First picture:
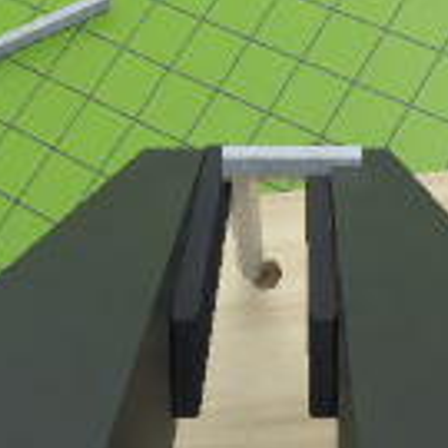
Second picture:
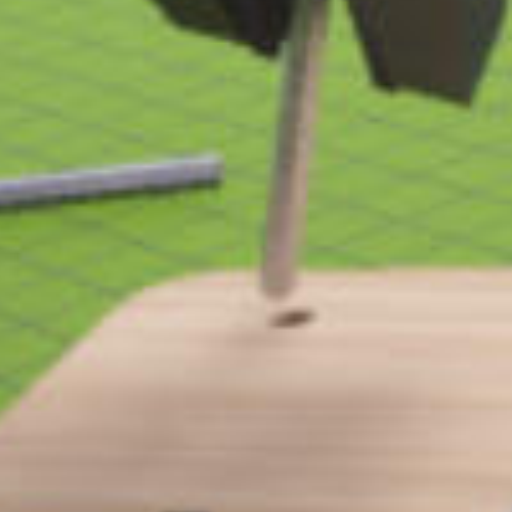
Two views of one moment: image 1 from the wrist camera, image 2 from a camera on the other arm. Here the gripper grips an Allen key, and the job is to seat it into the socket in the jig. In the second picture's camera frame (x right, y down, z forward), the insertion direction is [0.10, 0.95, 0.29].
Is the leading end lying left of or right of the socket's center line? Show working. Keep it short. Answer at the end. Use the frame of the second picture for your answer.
Leading end at (275, 291), socket at (292, 317)
Gap along the axis ≈ 2.2 mm
Pushed straight in, it lands at (279, 316)
Its miss has a component of 12.3 px left
Scale that way ≈ 12.22 px/mm
Offset = 12.3 / 12.22 = 1.0 mm
=> left

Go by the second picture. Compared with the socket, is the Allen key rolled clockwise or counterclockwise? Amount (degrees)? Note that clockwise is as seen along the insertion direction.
Can't tell exactly from this view: probably between 13° clockwise and 18° counterclockwise. A closer look or another angle would help.

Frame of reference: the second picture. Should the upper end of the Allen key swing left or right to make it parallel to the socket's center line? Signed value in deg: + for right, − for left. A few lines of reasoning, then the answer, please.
Leading end at (275, 291)
20 mm back along its center line: (301, 77)
If it were straight, that would be at (241, 61)
The difference has a component of 56.9 px right
At about 12.54 px/mm, that's 56.9 / 12.54 = 4.5 mm
Its upper end leans asin(4.5 / 20) = 13° that way, so its leading end points left
=> -13

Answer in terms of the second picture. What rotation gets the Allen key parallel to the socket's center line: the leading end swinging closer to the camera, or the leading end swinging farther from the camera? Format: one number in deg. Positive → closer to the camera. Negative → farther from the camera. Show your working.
If it were straight, the Allen key would be seen about 70° from end-on
It's seen about 59° from end-on
Its upper end leans 70 - 59 = 11° closer to the camera, so its leading end points farther from the camera
=> 11

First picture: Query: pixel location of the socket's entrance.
(266, 275)

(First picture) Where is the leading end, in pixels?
(250, 266)

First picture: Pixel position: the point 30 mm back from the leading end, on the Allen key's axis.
(241, 177)

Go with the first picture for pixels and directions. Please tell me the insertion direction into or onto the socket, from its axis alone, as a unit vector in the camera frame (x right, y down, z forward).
[0.29, 0.56, 0.78]

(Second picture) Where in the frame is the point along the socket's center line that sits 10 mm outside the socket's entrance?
(275, 204)

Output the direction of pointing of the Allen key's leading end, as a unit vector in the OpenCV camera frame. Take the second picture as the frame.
[-0.16, 0.89, 0.43]

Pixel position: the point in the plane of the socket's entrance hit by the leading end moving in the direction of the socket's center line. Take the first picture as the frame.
(256, 273)
